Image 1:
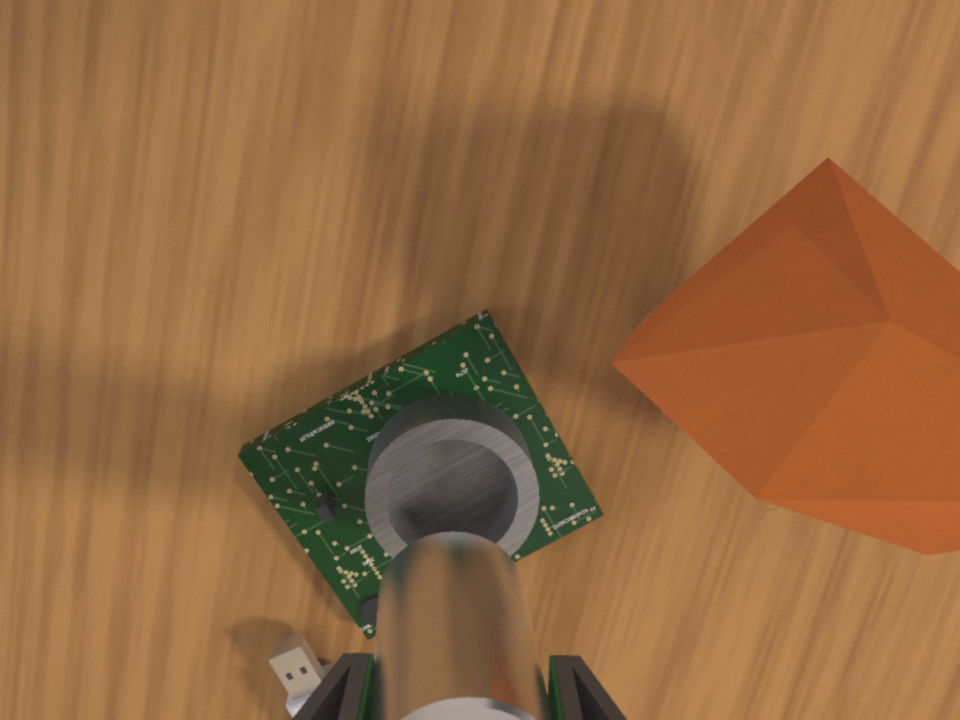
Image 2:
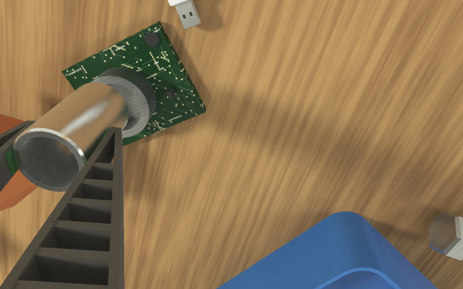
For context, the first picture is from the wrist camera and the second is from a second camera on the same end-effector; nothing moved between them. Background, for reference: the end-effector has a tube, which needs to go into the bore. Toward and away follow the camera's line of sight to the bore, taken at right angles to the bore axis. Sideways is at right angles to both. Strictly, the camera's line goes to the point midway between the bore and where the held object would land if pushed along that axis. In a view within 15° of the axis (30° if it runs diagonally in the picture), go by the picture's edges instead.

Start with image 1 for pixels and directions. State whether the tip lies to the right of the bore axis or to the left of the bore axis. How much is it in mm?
1.7 mm left
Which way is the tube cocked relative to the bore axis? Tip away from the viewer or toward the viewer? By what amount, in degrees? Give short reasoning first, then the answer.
Tip at [451, 597]
30 mm back along its center line: [459, 707]
If it were straight, that would be at [459, 707]
The difference has a component of 0.0 px away from the viewer
At about 5.68 px/mm, that's 0.0 / 5.68 = 0.0 mm
Its back end leans asin(0.0 / 30) = 0° that way
Answer: 0 degrees
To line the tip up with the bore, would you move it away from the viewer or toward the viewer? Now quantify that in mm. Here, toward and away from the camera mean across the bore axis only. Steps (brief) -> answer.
Image 1: tip at [451, 597], bore at [452, 500]
Image 2: tip at [100, 109], bore at [116, 108]
Let g be the gap along the axis, d the offset away from image 1's camera, and s the offset to the right in image 1
s ≈ -1.7 mm
In image 1 it looks 17.0 mm out along the axis: 0.44 g + 0.9 d + 0.01 s = 17.0
In image 2 it looks 5.0 mm out along the axis: 0.53 g - 0.61 d + 0.59 s = 5.0
Solving: g = 21.2 mm, d = 8.6 mm
Answer: 8.6 mm toward
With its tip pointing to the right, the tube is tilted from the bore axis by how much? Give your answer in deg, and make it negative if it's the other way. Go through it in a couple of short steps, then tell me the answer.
Tip at [451, 597]
30 mm back along its center line: [459, 707]
If it were straight, that would be at [459, 707]
The difference has a component of 0.0 px to the left
At about 6.77 px/mm, that's 0.0 / 6.77 = 0.0 mm
Its back end leans asin(0.0 / 30) = 0° that way
Answer: 0
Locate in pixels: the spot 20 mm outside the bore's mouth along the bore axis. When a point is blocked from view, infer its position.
[457, 550]
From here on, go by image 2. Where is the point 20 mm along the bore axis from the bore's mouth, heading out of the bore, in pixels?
[101, 125]
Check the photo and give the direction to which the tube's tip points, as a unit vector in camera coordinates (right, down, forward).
[0.07, -0.49, 0.87]
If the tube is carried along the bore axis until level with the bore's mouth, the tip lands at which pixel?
[116, 92]
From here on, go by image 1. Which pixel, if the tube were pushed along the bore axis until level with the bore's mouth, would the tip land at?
[447, 539]
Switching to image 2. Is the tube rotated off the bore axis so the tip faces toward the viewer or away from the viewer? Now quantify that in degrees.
0 degrees
